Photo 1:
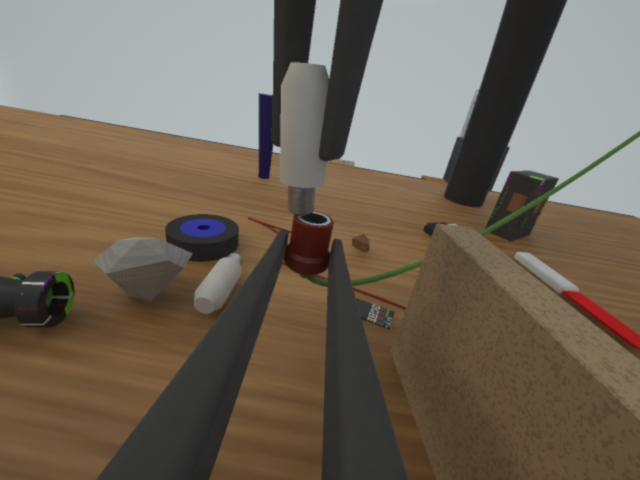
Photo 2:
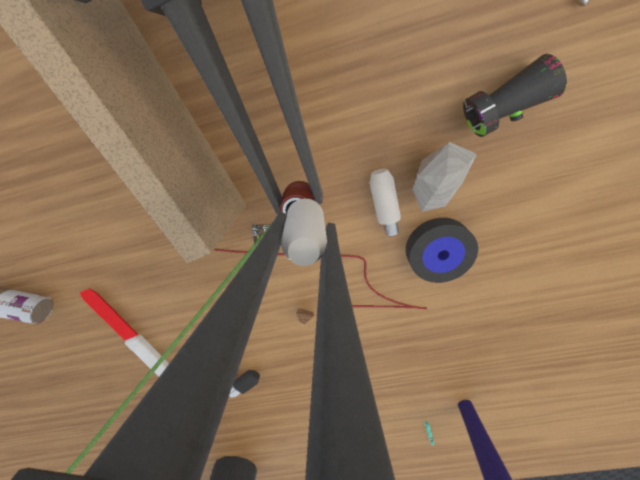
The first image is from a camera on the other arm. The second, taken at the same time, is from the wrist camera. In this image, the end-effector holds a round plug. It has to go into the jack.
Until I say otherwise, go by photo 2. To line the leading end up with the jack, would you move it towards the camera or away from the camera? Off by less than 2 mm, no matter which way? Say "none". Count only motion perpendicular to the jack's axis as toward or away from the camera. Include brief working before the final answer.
Photo 2: leading end at [305, 207], jack at [296, 210]
Photo 1: leading end at [300, 212], jack at [313, 218]
Let g be the gap along the axis, d the offset away from photo 2's camera, and s the offset to the right in photo 2
s ≈ 4.7 mm
In photo 2 it looks -2.9 mm out along the axis: 0.39 g + 0.92 d - 0.03 s = -2.9
In photo 1 it looks 1.4 mm out along the axis: 0.93 g + 0.31 d + 0.21 s = 1.4
Solving: g = 1.7 mm, d = -3.7 mm
=> away

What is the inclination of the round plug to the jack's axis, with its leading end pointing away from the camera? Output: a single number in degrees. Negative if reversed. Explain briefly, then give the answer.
If it were straight, the round plug would be seen about 22° from end-on
It's seen about 17° from end-on
Its back end leans 22 - 17 = 5° towards the camera, so its leading end points away from the camera
=> +5

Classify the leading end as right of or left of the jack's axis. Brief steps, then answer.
Leading end at [305, 207], jack at [296, 210]
Gap along the axis ≈ 1.7 mm
Pushed straight in, it lands at [306, 206]
Its miss has a component of 8.6 px right
Scale that way ≈ 1.84 px/mm
Offset = 8.6 / 1.84 = 4.7 mm
=> right

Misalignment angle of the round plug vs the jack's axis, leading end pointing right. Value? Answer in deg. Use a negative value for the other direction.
-3

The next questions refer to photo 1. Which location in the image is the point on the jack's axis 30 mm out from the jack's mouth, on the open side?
[326, 147]

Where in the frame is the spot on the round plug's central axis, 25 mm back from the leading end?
[303, 152]

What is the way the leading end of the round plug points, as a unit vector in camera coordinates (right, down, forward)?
[-0.08, 0.88, 0.48]

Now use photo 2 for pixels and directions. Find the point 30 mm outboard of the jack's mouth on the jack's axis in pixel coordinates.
[288, 234]

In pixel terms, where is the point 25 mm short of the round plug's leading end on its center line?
[305, 224]

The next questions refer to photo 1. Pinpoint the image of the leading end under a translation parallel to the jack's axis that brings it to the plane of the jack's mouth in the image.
[300, 216]

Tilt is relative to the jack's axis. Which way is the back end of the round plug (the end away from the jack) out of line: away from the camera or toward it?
Toward it

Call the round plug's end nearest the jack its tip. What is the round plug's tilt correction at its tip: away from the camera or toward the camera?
The tip needs 2° toward the camera.
